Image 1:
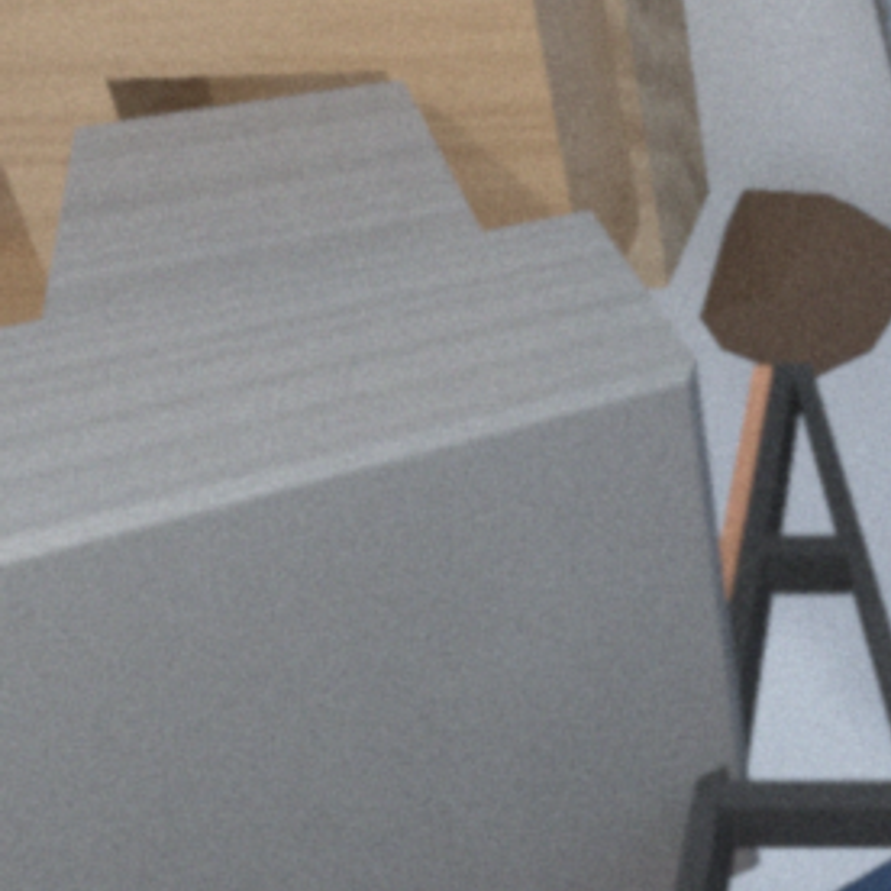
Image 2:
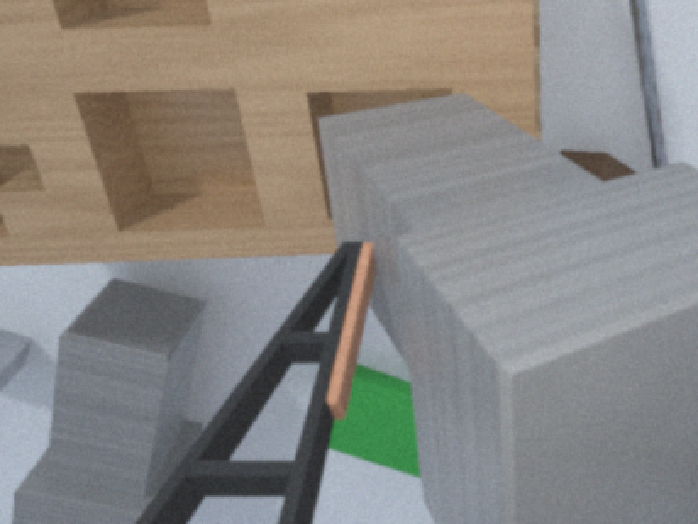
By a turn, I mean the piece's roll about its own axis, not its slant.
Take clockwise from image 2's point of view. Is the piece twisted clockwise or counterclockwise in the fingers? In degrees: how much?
0°

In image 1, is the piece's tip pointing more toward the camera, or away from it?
away

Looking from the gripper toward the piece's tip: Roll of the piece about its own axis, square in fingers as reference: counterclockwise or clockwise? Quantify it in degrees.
0°

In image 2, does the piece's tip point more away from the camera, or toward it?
away

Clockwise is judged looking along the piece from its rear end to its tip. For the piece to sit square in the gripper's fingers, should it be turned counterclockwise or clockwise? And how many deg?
0°
